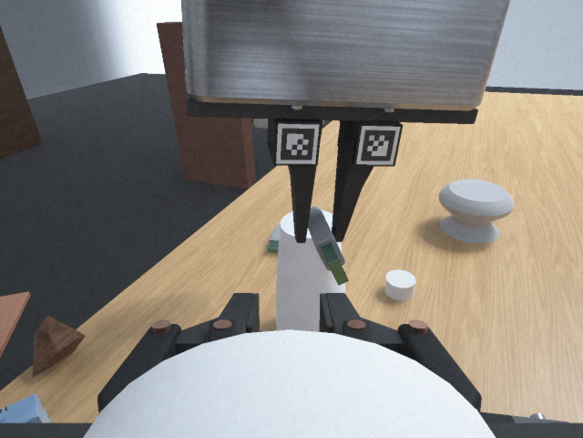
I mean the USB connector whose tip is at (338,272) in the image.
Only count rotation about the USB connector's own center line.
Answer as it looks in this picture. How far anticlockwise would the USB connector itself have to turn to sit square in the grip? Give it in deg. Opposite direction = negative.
-28
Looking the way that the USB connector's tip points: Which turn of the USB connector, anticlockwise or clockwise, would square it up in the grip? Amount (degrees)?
28° anticlockwise
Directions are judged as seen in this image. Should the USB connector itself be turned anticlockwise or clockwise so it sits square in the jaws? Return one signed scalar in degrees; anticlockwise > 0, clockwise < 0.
-28
